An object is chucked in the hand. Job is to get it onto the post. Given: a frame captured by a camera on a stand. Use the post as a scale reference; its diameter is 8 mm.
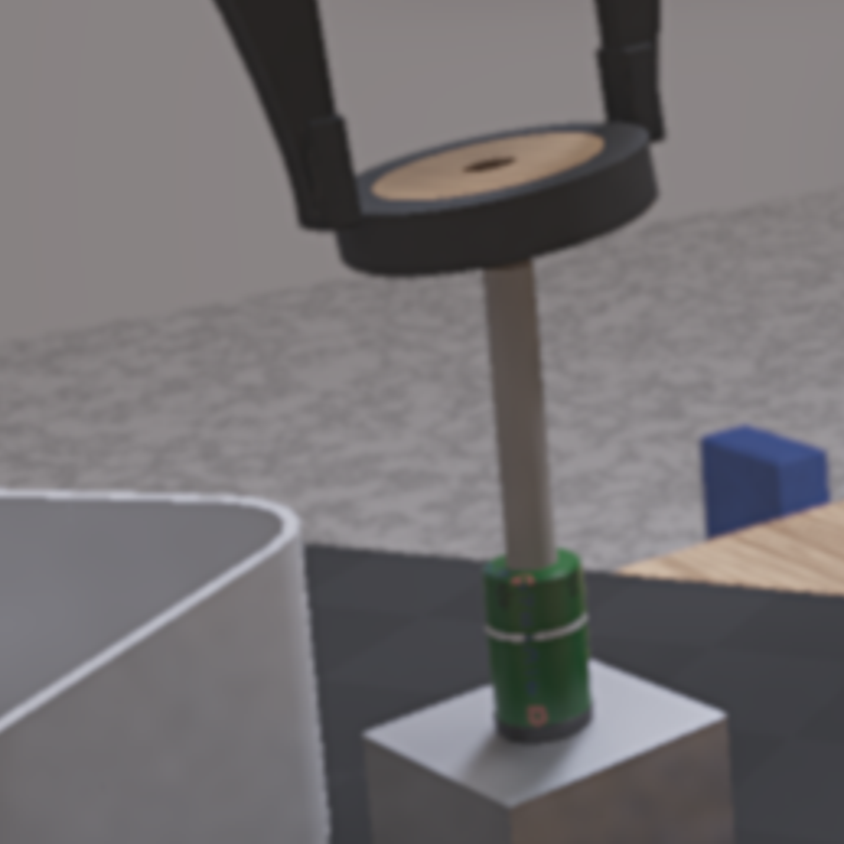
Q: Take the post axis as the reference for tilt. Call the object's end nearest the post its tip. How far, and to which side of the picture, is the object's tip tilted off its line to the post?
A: 7° to the right
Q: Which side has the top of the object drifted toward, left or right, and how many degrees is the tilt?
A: Left, 7°
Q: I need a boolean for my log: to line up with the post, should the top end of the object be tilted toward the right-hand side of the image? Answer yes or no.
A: yes
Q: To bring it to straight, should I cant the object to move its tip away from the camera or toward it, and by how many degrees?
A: Tip toward the camera, 3°
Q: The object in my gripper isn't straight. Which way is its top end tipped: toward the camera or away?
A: Toward the camera.
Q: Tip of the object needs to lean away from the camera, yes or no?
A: No
